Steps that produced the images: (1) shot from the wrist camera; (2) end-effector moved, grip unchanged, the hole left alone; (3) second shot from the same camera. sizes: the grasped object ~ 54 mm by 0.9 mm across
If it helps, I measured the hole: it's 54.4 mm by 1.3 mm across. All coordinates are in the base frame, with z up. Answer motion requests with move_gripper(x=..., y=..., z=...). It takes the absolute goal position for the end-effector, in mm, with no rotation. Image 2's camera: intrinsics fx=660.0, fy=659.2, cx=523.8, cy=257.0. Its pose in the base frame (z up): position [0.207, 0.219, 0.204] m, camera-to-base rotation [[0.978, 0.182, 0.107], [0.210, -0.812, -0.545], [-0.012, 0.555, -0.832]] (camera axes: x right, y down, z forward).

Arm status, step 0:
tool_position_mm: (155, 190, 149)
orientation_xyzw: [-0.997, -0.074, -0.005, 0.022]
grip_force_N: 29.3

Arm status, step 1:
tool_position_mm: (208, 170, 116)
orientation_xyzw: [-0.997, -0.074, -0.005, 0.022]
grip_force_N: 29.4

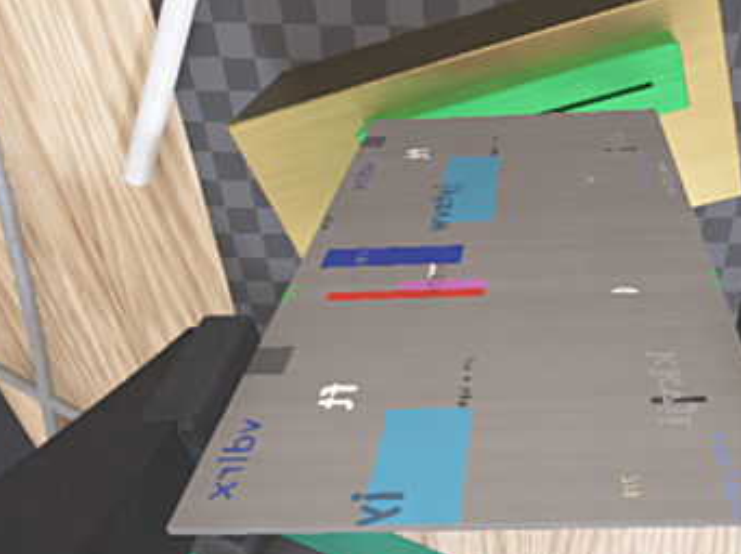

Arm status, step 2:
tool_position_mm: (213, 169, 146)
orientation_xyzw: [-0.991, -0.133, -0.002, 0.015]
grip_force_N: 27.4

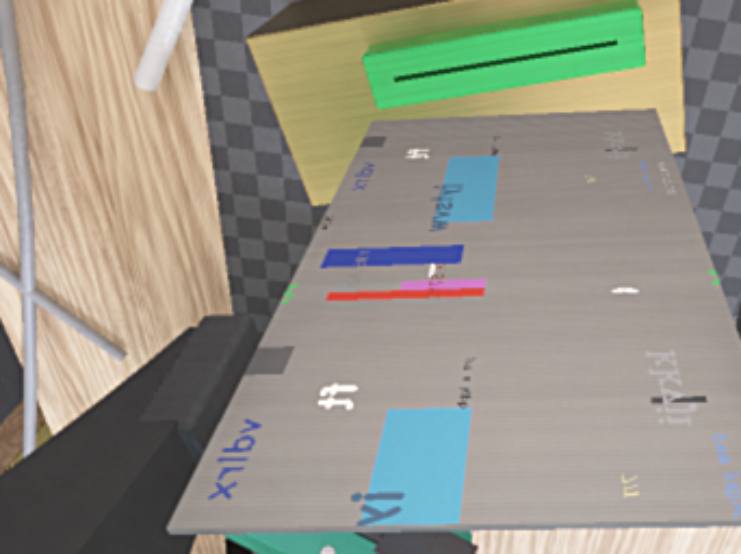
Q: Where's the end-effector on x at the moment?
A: 213
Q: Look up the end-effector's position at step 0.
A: (155, 190, 149)
